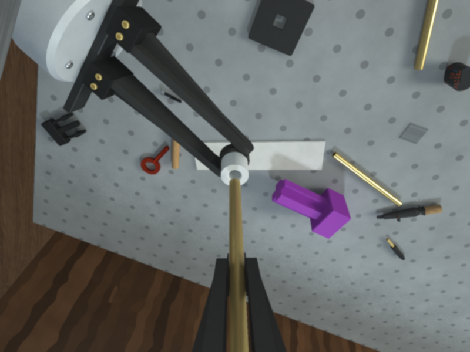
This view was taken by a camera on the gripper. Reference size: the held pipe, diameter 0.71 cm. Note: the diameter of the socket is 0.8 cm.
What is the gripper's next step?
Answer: It's lined up and straight, so push it straight in.
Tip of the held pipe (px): [234, 182]
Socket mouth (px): [234, 175]
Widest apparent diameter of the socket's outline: 12 px
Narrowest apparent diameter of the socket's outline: 10 px
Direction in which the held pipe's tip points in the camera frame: [-0.01, -0.63, 0.78]
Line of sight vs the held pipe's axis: 41.0°
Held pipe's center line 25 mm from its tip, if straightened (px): [235, 211]
